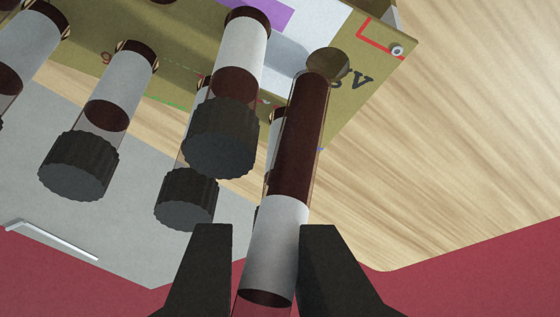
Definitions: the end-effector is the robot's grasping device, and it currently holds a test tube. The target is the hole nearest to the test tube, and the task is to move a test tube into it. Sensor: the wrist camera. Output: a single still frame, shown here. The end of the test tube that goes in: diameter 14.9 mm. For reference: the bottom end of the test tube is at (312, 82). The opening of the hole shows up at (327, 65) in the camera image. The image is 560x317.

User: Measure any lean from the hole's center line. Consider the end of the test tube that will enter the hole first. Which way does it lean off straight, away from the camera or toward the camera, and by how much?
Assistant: Toward the camera, 5.2°
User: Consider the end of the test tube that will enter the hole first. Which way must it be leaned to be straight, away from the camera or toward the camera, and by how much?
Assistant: Away from the camera, 5.2°
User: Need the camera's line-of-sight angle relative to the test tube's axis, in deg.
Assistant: 44.0°
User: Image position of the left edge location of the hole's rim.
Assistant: (305, 66)
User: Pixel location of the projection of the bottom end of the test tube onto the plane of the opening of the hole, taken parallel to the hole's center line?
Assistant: (312, 73)
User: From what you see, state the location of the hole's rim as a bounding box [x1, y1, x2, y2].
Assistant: [305, 46, 349, 83]
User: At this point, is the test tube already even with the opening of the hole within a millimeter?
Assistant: no
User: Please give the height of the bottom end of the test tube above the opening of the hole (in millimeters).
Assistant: 5.3 mm
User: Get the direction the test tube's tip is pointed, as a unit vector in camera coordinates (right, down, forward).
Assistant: [0.20, -0.80, 0.56]
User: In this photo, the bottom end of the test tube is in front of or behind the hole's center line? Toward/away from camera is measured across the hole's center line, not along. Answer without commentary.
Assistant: behind
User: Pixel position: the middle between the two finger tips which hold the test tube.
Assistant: (264, 260)
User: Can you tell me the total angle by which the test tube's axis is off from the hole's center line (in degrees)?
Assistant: 9.7°
